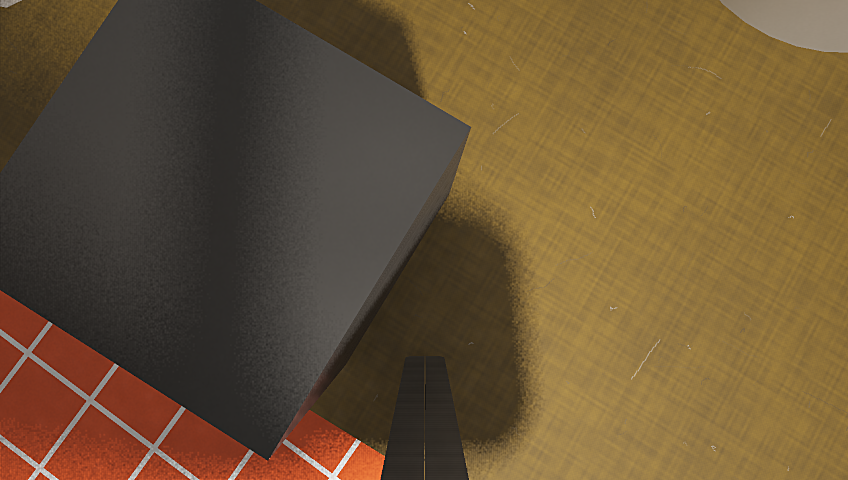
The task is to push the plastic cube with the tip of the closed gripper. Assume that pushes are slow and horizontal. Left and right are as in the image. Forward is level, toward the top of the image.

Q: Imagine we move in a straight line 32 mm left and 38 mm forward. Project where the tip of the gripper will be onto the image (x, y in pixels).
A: [320, 234]

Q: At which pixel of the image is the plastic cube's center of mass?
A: [278, 214]

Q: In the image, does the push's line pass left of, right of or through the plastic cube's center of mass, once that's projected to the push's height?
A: Through it

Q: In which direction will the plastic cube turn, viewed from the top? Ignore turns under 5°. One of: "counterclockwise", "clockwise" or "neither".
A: neither

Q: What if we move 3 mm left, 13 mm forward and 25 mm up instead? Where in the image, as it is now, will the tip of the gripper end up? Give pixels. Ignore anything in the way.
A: [410, 328]
